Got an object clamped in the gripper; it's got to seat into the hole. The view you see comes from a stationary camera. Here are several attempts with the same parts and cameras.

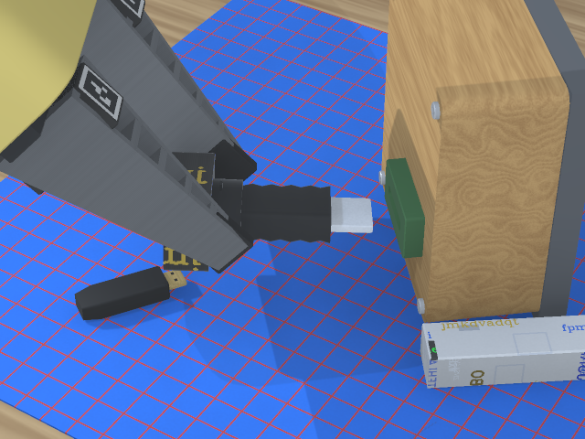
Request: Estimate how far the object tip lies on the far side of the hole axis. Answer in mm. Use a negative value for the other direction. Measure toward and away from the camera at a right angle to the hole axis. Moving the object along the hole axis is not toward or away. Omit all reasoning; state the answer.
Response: -1
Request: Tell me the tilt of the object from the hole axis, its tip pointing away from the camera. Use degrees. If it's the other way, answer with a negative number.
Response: -5
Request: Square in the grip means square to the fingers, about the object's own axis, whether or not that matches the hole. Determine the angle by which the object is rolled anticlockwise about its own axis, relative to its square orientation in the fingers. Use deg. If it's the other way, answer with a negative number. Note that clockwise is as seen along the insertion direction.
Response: 0
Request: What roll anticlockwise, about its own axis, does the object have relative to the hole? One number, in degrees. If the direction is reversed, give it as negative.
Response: 9
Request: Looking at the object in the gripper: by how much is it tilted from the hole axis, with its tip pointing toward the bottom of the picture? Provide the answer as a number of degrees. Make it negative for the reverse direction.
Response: 7

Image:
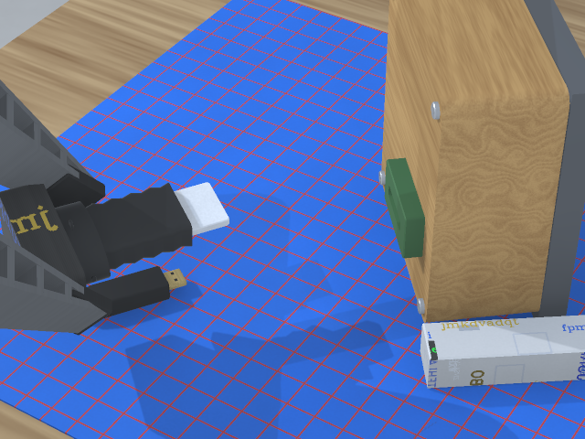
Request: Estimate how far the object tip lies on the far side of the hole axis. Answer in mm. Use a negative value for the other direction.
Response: 0
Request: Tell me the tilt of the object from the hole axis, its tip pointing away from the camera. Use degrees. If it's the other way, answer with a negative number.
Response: 13
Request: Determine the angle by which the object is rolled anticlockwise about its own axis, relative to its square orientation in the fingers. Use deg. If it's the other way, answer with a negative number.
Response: 3
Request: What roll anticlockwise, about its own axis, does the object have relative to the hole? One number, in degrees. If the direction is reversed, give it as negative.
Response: -9
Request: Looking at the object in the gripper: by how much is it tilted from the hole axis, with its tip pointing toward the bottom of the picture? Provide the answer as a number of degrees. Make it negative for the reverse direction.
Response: -11

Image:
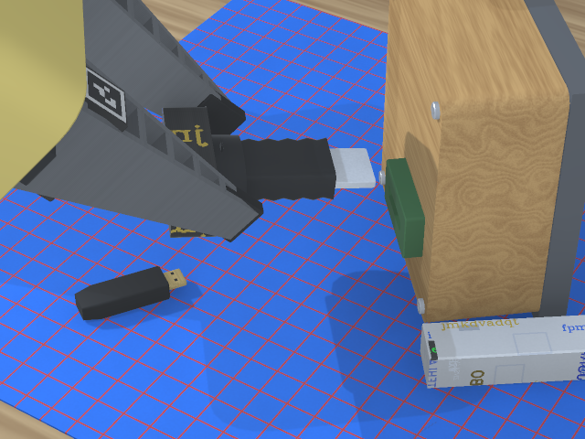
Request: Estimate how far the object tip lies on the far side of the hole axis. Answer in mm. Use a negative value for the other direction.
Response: -3
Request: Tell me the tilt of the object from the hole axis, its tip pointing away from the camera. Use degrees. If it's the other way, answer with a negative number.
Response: 3
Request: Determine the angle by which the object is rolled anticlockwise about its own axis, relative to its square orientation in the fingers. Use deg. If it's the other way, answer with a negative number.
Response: 0
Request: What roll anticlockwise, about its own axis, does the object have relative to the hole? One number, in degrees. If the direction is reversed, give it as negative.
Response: -1
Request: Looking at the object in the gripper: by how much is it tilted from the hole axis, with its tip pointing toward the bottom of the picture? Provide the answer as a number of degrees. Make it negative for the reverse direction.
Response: 4
